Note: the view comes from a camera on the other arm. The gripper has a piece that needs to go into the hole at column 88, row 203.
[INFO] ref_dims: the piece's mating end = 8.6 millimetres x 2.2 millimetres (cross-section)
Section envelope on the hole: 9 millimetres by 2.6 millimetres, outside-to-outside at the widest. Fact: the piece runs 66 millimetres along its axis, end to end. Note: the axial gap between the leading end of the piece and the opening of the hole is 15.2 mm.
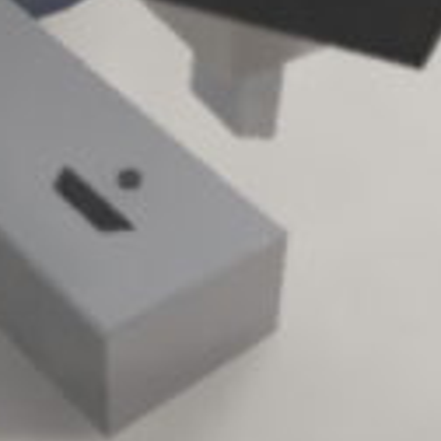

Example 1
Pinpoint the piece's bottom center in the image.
(225,109)
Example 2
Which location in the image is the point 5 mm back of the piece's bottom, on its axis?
(232,51)
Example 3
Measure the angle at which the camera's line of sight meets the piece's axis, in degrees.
51 degrees
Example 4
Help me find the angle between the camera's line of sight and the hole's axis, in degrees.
45 degrees
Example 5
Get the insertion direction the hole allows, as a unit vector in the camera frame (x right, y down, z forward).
[-0.05, 0.67, 0.74]
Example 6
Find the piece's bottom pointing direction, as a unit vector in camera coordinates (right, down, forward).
[-0.09, 0.70, 0.71]
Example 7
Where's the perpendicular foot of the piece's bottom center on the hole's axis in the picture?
(85,51)
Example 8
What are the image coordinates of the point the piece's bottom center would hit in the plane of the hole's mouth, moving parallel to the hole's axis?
(215,259)
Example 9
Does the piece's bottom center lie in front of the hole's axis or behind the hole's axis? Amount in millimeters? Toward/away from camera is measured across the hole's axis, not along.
in front, 5.8 mm
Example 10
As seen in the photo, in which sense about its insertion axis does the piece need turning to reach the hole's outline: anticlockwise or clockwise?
anticlockwise
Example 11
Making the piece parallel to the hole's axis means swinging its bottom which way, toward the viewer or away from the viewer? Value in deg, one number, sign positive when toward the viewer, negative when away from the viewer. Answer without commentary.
-2
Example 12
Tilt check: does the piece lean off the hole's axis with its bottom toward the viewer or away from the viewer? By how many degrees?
toward, 2 degrees
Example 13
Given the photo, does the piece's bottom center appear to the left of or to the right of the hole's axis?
right
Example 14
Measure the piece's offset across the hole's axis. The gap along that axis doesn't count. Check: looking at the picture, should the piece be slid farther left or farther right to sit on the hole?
Farther left
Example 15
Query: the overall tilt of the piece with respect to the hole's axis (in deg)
3 degrees
